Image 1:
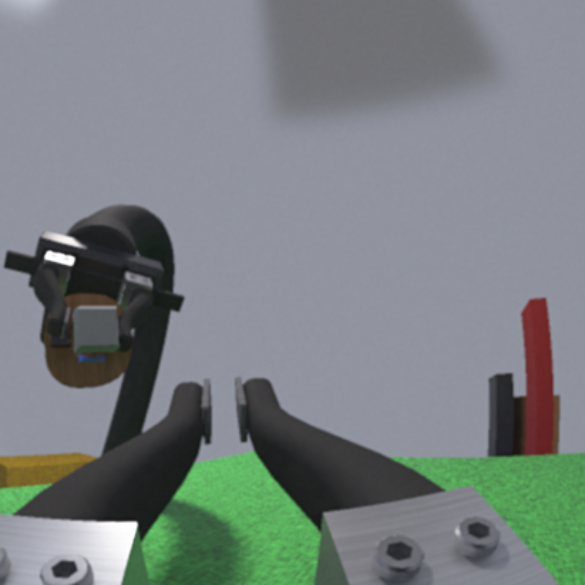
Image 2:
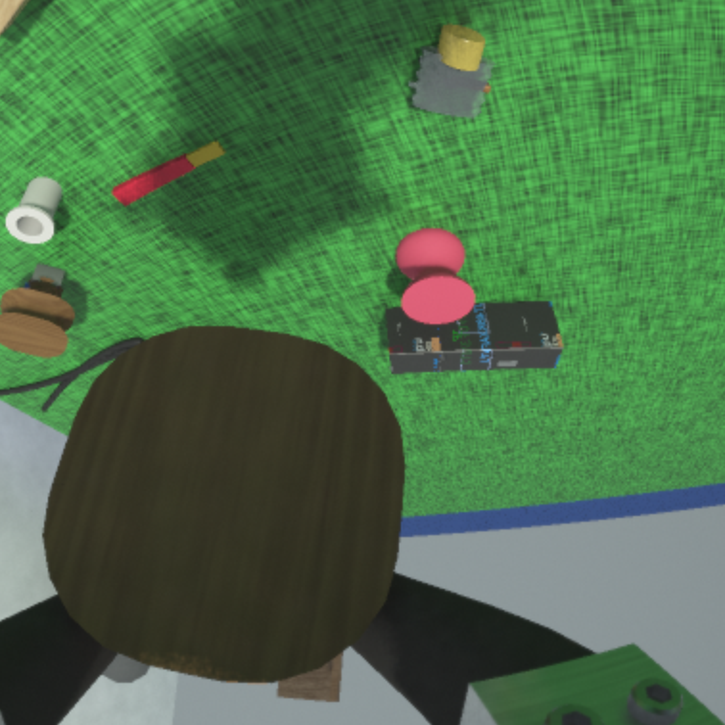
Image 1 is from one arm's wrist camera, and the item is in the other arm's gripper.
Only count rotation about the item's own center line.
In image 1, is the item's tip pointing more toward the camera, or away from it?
toward

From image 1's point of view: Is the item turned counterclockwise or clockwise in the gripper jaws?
counterclockwise

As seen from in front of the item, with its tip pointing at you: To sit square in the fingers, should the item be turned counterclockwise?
no

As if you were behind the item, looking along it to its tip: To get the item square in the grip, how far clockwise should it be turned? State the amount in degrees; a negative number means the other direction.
-14.6

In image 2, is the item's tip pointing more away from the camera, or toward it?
away
